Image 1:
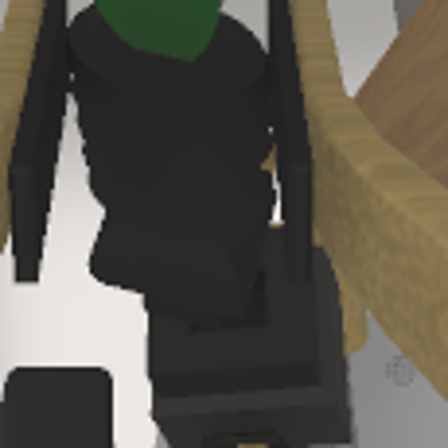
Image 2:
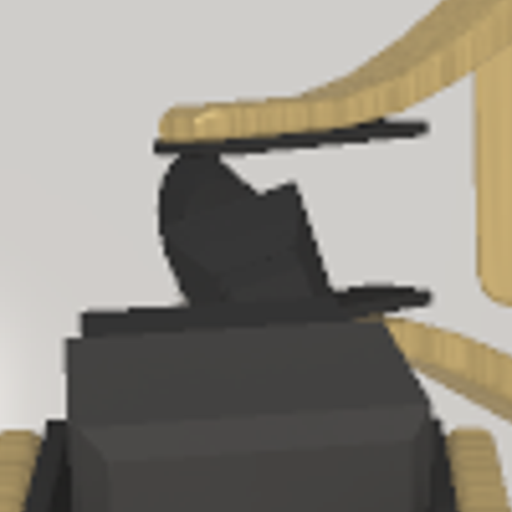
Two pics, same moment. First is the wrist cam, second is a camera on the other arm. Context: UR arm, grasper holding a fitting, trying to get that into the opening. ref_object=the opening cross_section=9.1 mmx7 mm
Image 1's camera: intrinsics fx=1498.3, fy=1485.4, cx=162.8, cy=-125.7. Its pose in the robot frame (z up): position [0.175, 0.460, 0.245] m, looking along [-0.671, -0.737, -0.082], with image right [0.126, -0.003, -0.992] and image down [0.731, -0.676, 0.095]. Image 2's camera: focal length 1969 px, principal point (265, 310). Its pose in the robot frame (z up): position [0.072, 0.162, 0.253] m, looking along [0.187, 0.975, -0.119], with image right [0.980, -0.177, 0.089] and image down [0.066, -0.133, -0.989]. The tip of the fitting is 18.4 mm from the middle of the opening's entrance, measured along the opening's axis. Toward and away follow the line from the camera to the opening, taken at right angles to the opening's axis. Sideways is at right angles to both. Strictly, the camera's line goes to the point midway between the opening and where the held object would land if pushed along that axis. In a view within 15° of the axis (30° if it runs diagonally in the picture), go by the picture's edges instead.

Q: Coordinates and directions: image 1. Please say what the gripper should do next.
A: Swing the fitting's tail end 9° left and 4° to the far side, pivoting on its leading end. Turn it 16° counterclockwise, as seen from its tail end. Shift the fitting 3.6 mm right and 7.2 mm to the far side. Then push it straight in.
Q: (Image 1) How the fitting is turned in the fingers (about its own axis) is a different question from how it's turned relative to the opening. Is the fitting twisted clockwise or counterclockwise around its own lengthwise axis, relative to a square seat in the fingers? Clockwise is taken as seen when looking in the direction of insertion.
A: Clockwise
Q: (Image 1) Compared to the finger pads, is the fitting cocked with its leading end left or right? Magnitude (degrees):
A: Right, 2°
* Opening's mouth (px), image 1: (227, 298)
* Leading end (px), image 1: (190, 296)
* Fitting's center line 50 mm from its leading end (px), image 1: (164, 30)
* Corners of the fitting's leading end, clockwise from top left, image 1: (162, 262), (234, 280), (219, 331), (146, 312)
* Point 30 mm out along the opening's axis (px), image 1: (172, 175)
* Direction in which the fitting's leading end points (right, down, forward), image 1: [0.06, 0.65, 0.76]
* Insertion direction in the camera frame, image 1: [0.22, 0.64, 0.74]
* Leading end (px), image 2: (282, 325)
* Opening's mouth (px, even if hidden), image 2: (210, 435)
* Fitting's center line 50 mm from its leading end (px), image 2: (209, 231)
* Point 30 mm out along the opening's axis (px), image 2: (164, 288)
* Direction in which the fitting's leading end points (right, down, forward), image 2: [0.14, 0.19, -0.97]
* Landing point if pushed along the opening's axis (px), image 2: (325, 419)
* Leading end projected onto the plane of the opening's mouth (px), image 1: (223, 364)
